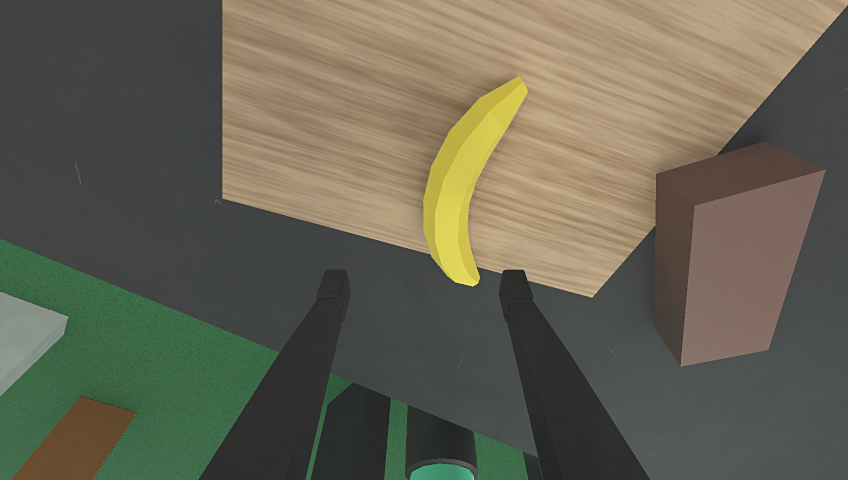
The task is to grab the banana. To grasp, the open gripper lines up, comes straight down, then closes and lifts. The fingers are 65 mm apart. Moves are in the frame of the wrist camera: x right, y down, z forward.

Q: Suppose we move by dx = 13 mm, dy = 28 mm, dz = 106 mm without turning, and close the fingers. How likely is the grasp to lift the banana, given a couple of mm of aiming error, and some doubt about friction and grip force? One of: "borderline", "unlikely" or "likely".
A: unlikely

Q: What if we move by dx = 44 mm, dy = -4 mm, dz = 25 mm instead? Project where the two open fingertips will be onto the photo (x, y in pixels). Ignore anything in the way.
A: (447, 268) and (577, 268)

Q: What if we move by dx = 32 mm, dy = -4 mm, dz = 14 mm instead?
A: (423, 270) and (561, 270)
